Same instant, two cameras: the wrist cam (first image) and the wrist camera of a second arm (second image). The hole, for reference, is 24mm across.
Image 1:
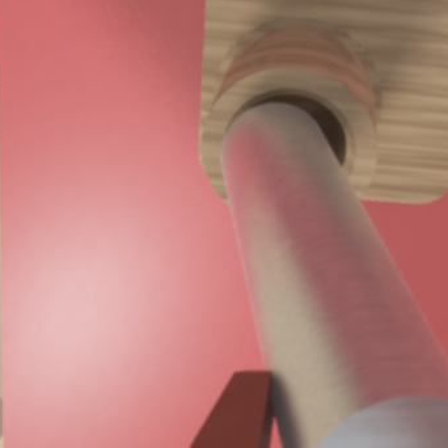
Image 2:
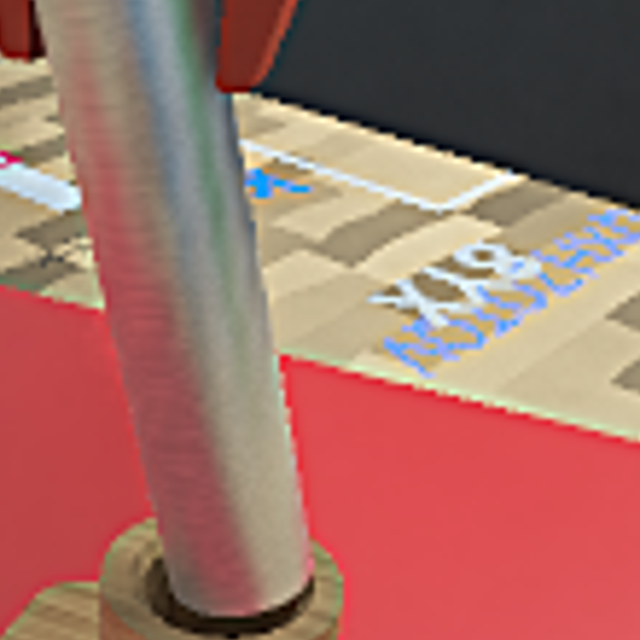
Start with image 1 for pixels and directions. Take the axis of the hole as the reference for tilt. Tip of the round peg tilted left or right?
Left

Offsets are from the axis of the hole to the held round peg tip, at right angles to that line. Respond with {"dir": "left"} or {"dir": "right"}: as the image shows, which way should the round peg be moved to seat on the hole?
{"dir": "right"}

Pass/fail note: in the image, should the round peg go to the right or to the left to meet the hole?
To the right

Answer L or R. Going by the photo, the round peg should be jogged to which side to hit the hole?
R

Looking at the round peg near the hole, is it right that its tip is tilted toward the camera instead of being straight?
No

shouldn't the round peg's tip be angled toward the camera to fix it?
yes

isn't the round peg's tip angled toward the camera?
no
